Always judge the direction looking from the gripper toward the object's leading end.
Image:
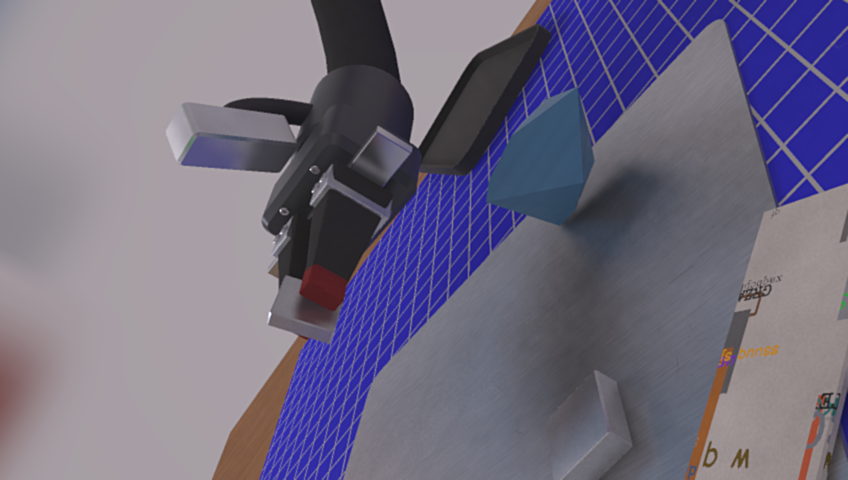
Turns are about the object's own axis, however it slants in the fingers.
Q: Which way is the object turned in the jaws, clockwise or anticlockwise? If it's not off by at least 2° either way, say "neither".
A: Clockwise
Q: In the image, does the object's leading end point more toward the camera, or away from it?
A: Toward
